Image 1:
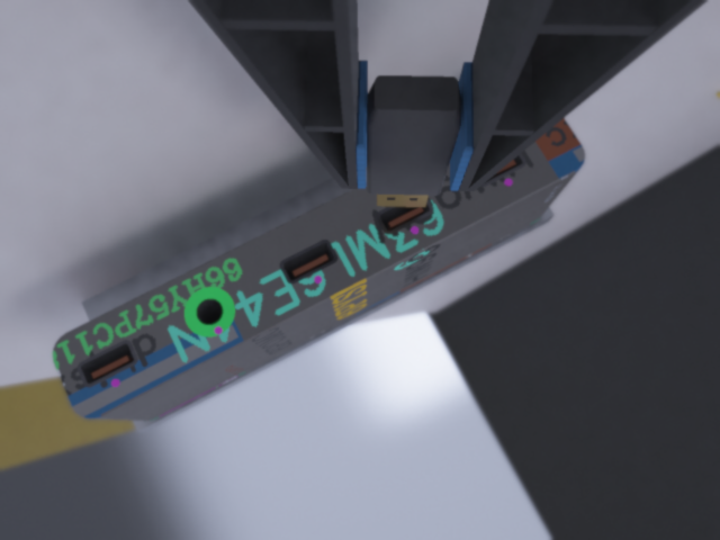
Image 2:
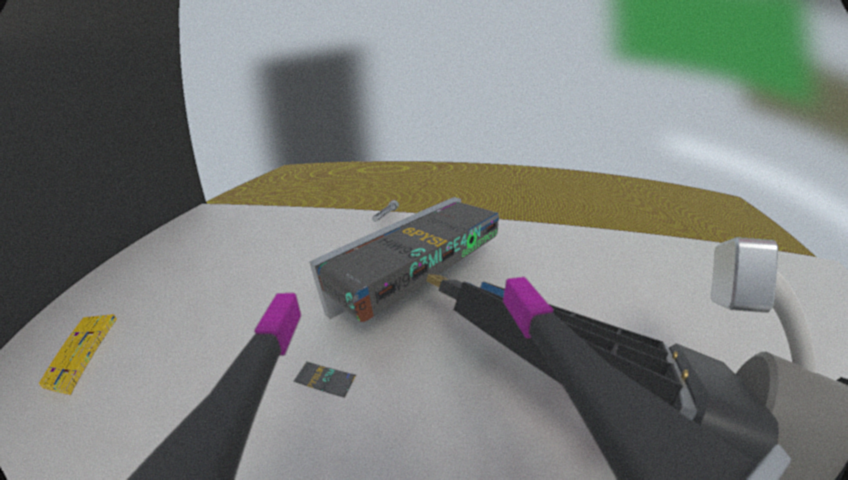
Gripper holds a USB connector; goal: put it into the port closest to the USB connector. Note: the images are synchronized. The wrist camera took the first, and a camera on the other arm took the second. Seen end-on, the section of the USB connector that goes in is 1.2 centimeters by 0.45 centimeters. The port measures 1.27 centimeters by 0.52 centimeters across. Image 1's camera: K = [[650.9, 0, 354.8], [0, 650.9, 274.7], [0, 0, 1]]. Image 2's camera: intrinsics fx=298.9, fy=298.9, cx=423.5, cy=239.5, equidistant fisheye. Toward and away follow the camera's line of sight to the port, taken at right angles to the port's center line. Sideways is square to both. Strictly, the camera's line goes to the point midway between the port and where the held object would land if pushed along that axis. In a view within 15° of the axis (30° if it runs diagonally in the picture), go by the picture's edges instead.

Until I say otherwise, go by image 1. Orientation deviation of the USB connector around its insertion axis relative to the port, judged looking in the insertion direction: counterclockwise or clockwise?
clockwise
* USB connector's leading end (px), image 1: (401,198)
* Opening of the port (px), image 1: (404,212)
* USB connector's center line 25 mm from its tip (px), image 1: (407,156)
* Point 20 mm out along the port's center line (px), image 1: (409,185)
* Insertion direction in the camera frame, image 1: [0.02, 0.23, 0.97]
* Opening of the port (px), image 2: (420,271)
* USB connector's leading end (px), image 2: (432,277)
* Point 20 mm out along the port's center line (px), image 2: (443,283)
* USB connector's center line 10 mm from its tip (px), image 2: (444,283)
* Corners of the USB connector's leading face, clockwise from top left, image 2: (427,274), (439,274), (437,281), (425,281)
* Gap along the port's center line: 1.0 cm
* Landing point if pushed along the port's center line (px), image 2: (421,272)
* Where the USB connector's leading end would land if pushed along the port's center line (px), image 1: (399,211)
